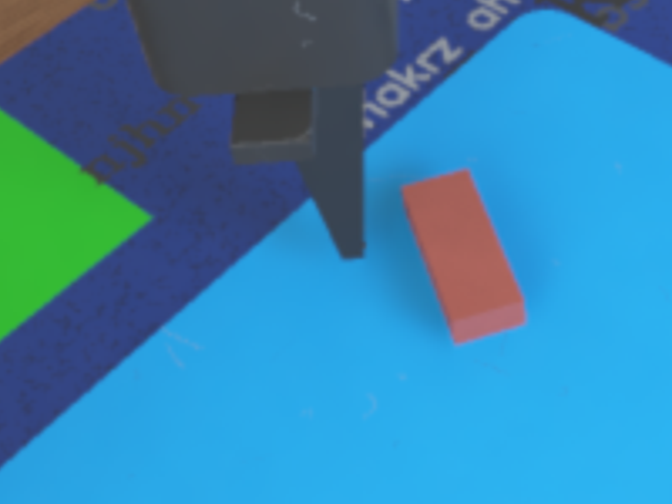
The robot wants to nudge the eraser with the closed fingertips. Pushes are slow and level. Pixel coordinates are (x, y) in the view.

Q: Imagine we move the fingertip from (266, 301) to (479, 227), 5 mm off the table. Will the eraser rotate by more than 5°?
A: Yes.
